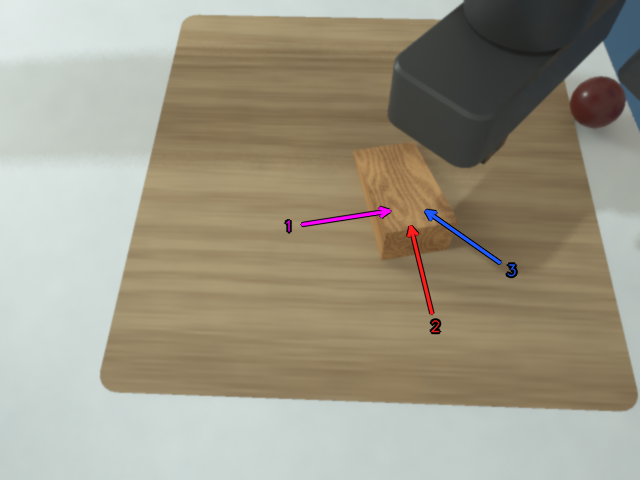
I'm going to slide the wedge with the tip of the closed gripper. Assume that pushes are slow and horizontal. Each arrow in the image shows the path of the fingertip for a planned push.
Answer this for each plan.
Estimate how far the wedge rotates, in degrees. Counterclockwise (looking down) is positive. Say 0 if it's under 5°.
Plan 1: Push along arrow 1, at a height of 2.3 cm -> 21
